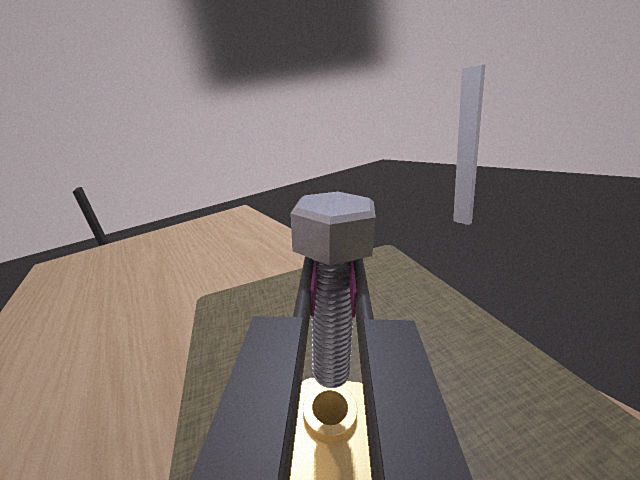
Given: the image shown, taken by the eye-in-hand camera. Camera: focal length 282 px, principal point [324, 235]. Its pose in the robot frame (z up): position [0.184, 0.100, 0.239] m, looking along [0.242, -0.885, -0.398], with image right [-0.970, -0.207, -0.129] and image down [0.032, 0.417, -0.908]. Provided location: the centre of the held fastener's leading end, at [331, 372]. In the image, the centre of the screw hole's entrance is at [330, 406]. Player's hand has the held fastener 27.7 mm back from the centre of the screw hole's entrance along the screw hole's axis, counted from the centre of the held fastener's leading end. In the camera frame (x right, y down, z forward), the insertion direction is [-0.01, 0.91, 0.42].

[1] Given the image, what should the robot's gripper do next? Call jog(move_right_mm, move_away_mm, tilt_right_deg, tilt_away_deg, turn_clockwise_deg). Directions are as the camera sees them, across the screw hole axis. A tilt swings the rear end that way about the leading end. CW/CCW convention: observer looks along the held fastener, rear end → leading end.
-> jog(-0.1, 0.2, 1, 0, 0)
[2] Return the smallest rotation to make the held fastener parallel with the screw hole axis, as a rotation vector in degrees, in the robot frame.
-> [0, -1, 0]
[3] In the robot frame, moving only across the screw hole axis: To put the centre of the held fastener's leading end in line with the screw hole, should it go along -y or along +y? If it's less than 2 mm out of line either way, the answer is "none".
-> none
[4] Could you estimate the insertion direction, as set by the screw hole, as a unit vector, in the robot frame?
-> [0.14, 0.01, -0.99]
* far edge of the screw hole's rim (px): [330, 390]
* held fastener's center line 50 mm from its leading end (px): [332, 295]
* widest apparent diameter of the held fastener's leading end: 34 px
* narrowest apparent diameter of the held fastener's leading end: 29 px
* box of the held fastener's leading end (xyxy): [314, 358, 348, 388]
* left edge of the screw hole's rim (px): [312, 405]
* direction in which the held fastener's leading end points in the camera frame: [0.00, 0.91, 0.42]
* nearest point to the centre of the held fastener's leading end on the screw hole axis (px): [331, 372]
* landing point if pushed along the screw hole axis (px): [330, 407]
